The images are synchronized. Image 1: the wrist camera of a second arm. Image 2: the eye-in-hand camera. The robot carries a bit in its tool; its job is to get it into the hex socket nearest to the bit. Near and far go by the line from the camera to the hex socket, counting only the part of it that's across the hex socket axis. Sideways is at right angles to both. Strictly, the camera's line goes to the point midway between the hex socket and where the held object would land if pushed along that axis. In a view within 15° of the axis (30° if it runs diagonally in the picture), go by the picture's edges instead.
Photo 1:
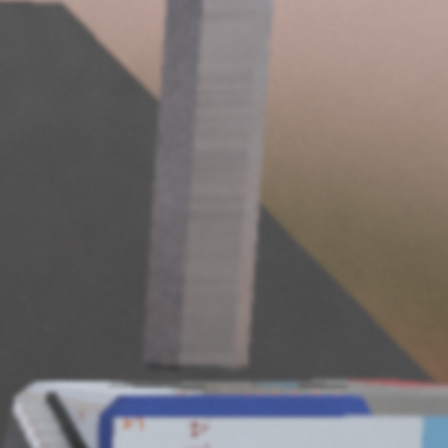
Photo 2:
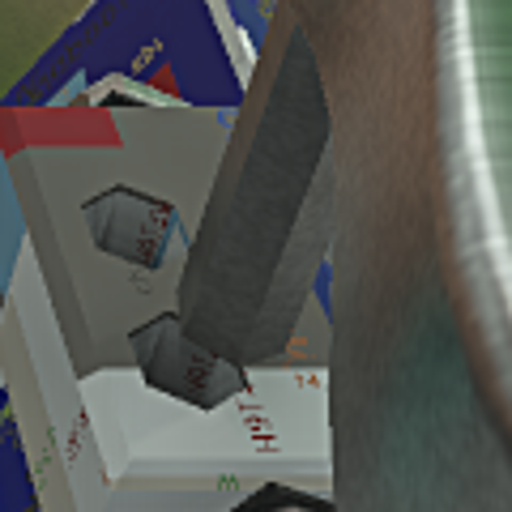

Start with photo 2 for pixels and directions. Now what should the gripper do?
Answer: Turn the bit 12° counterclockwise, as seen from its back end. Move the bit 1.7 mm left and 3.4 mm towards the camera. Then slide it straight in.
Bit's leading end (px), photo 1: (194, 369)
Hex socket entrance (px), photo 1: (155, 385)
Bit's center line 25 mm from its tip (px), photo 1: (214, 80)
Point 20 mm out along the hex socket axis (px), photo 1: (168, 163)
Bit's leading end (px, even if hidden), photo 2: (227, 326)
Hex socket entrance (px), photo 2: (187, 359)
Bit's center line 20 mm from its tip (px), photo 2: (295, 146)
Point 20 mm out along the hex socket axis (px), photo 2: (257, 185)
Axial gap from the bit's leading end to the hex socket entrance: 1.6 mm
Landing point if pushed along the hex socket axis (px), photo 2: (221, 339)
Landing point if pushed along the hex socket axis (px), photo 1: (193, 387)
